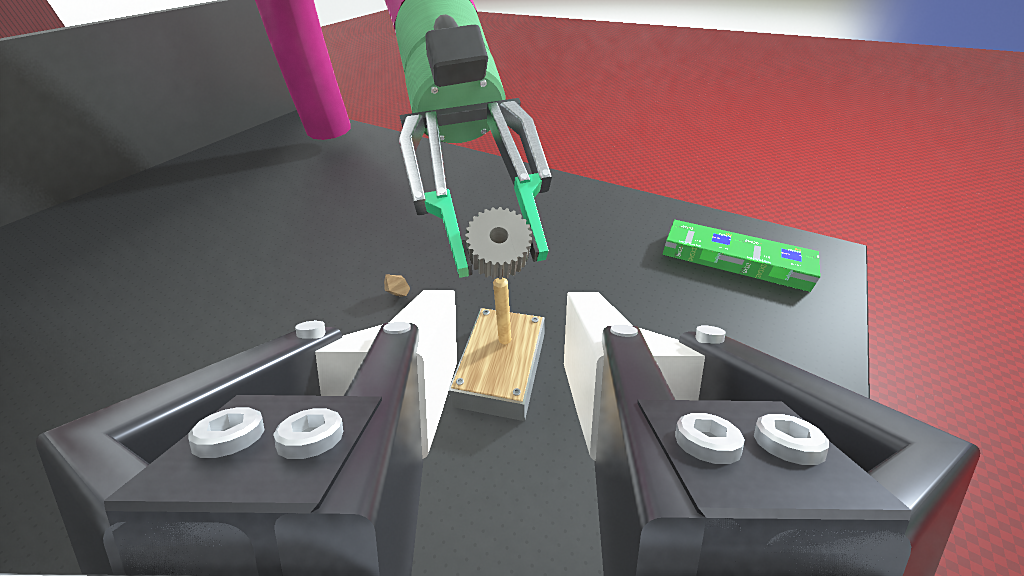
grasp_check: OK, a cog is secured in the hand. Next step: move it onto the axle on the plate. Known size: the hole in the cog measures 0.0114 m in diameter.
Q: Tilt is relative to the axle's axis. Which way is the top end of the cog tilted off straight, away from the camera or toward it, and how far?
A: Toward the camera, 23.7 degrees
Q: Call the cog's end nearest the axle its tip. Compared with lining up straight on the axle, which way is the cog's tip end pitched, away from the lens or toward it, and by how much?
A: Away from the lens, 23.7°
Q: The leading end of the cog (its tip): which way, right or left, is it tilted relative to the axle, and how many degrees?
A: Left, 3.7°
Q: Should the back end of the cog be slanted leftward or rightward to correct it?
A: It should be slanted leftward.
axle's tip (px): (500, 280)
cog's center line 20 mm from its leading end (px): (498, 235)
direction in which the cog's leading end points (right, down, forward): [-0.06, 0.39, 0.92]
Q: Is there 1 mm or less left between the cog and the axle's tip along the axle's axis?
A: no
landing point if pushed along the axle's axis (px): (500, 280)
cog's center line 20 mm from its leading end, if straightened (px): (496, 226)
